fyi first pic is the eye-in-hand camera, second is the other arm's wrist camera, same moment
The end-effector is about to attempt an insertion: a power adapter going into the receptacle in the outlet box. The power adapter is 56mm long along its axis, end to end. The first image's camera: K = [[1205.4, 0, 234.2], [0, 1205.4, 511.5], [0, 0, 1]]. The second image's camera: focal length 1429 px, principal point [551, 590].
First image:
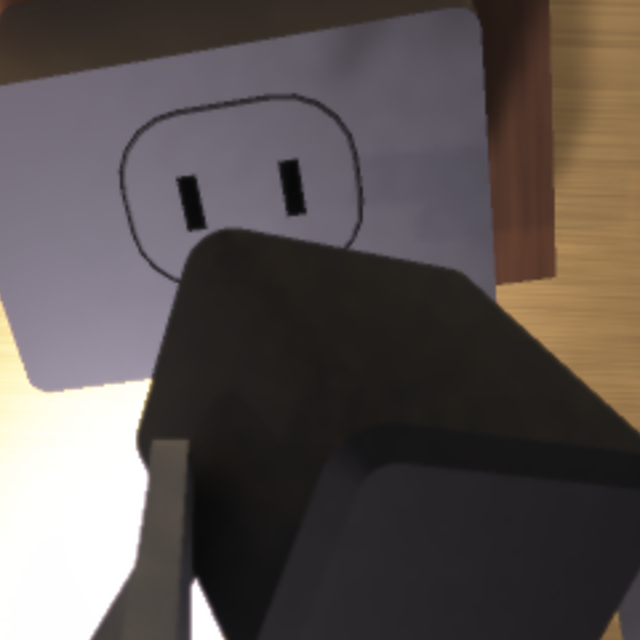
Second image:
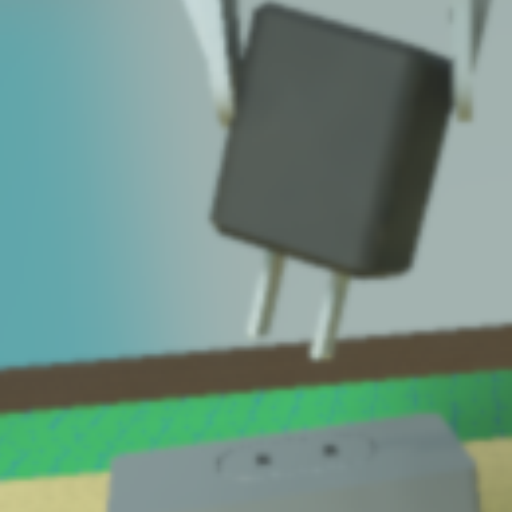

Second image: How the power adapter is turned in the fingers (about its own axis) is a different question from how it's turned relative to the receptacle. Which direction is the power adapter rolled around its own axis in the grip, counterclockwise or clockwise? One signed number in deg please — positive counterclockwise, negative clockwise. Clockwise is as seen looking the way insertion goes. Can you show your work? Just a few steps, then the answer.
Across its tip, its midline runs from [254, 335] to [325, 359]
Square in the fingers, that would run from [250, 336] to [327, 357]
So it's rolled about 18° clockwise
=> -18
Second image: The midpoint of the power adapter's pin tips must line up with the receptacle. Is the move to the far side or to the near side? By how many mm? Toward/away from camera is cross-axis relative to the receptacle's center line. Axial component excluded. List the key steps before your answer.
The second image: tip at [289, 347], receptacle at [296, 455]
The first image: tip at [248, 292], receptacle at [241, 196]
Let g be the gap along the axis, d the offset away from the second image's camera, and s the offset to the right in the second image
s ≈ 1.5 mm
In the second image it looks 19.5 mm out along the axis: 0.96 g + 0.27 d = 19.5
In the first image it looks 10.2 mm out along the axis: 0.41 g - 0.89 d - 0.21 s = 10.2
Solving: g = 20.9 mm, d = -2.2 mm
=> far side, 2.2 mm
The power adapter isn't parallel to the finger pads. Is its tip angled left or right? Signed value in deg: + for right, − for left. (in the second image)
-18
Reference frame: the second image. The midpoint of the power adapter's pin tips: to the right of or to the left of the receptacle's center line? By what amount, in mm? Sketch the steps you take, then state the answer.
Tip at [289, 347], receptacle at [296, 455]
Gap along the axis ≈ 20.9 mm
Pushed straight in, it lands at [305, 457]
Its miss has a component of 7.9 px right
Scale that way ≈ 5.39 px/mm
Offset = 7.9 / 5.39 = 1.5 mm
=> right, 1.5 mm
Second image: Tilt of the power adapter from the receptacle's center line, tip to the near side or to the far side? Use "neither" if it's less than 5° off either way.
neither
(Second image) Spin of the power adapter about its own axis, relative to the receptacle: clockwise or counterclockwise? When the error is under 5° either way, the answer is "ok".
clockwise
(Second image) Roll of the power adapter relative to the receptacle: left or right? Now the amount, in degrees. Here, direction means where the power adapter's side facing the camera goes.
left, 29°
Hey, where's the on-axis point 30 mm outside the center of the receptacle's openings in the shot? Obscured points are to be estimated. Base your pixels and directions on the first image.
[227, 316]
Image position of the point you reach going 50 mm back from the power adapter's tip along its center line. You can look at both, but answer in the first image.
[443, 555]
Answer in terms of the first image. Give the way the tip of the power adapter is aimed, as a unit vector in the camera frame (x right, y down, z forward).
[-0.30, -0.56, 0.77]
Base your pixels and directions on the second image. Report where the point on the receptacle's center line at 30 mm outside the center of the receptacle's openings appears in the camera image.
[273, 295]
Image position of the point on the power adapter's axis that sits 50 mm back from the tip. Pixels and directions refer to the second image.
[355, 65]
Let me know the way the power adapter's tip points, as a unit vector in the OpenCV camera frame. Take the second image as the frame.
[-0.28, 0.91, 0.29]
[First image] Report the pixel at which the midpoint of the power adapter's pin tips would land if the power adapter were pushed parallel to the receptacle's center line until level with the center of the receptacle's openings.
[255, 211]
